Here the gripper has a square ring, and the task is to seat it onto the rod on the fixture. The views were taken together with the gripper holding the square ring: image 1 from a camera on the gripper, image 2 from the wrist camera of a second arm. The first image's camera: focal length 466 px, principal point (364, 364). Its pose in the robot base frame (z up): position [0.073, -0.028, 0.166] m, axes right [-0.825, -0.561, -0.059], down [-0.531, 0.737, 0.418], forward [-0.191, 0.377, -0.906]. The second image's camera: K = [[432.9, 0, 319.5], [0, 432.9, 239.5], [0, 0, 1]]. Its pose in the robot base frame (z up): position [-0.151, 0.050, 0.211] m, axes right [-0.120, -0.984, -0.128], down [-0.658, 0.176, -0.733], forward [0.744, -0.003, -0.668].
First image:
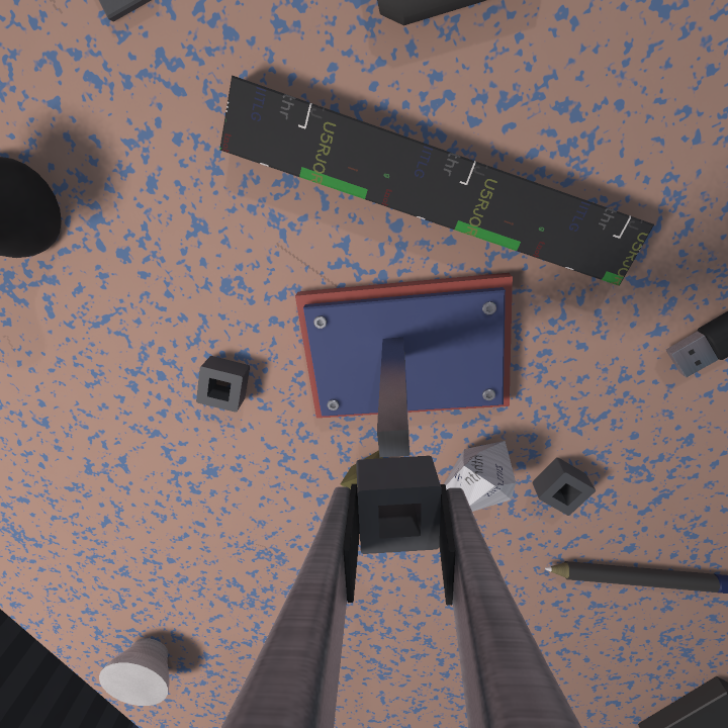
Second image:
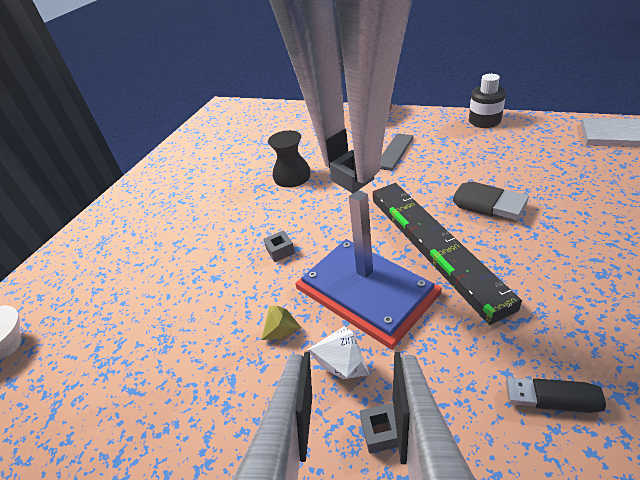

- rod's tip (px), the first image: (393, 443)
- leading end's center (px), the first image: (394, 487)
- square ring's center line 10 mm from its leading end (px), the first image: (399, 519)
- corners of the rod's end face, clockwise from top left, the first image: (376, 431), (407, 429), (410, 455), (379, 457)
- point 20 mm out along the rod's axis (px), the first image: (393, 500)
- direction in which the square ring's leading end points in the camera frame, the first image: [-0.04, -0.40, 0.91]
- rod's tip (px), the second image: (358, 195)
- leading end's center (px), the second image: (352, 179)
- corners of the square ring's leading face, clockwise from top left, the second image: (329, 180), (351, 166), (375, 179), (353, 194)
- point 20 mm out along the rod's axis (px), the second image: (355, 163)
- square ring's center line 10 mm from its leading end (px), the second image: (352, 163)
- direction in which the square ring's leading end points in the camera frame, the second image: [0.05, 0.69, 0.72]
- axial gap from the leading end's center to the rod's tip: 12.1 mm
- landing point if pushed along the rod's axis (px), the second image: (354, 198)
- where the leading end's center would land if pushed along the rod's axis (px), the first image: (394, 455)
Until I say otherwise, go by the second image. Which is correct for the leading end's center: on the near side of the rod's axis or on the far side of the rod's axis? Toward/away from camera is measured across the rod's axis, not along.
near side
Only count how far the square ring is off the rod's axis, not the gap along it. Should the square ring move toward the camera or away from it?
away
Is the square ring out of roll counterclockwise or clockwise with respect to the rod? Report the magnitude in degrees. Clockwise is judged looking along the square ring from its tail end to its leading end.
4° clockwise
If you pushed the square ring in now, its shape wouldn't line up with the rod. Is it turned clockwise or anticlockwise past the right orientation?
It's turned clockwise past it.
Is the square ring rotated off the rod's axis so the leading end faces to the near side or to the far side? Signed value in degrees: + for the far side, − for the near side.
+4
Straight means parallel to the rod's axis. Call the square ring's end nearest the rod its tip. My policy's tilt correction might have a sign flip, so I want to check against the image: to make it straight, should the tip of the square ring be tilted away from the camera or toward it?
The tip should be tilted toward the camera.
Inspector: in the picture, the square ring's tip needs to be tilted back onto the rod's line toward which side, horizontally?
Right
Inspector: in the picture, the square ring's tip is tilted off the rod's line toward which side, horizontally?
Left
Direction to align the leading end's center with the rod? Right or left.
right
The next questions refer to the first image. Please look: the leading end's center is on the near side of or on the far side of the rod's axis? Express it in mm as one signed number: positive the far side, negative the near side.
+3.3
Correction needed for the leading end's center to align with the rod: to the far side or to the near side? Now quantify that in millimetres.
3.3 mm to the near side
